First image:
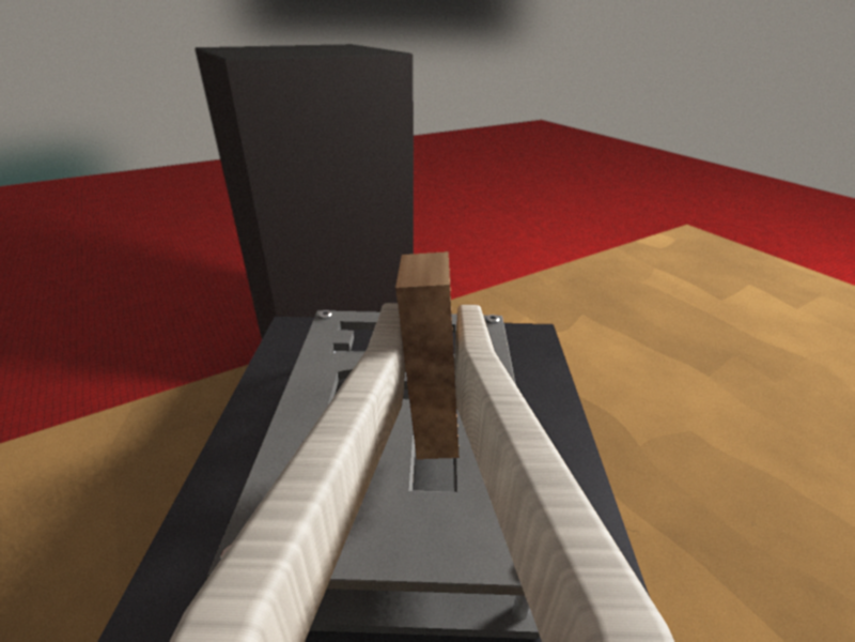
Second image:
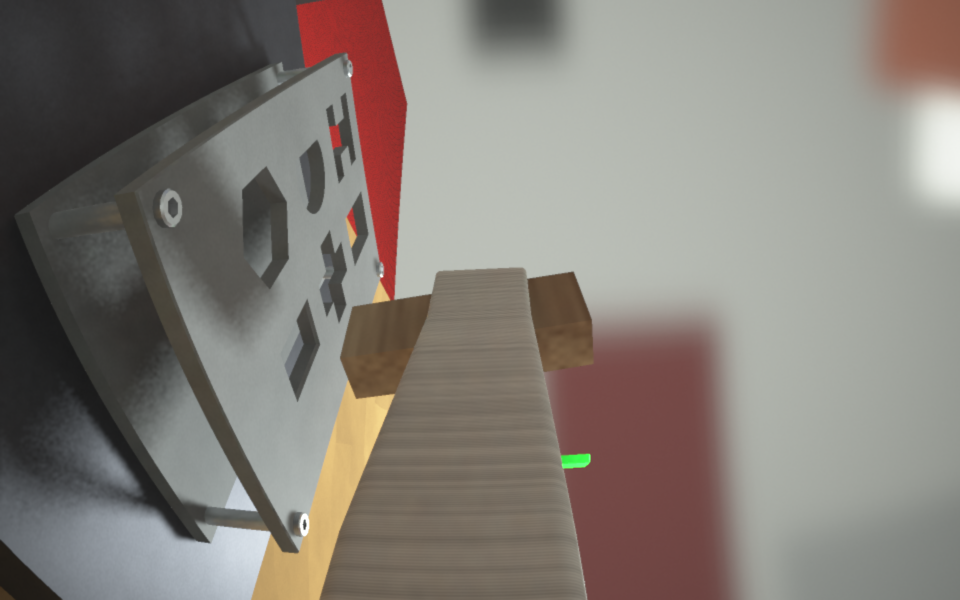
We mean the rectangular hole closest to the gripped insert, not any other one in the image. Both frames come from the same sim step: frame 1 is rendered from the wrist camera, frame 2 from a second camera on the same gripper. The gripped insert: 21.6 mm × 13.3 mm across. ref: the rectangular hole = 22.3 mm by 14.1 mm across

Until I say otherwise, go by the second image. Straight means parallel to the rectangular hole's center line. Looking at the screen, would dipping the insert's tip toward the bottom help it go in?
No

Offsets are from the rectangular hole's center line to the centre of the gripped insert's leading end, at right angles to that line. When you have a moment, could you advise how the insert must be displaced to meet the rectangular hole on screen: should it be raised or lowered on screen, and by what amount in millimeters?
Raised, 1.0 mm

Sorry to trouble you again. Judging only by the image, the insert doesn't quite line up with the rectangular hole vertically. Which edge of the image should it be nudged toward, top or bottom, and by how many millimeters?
Top, 1.0 mm
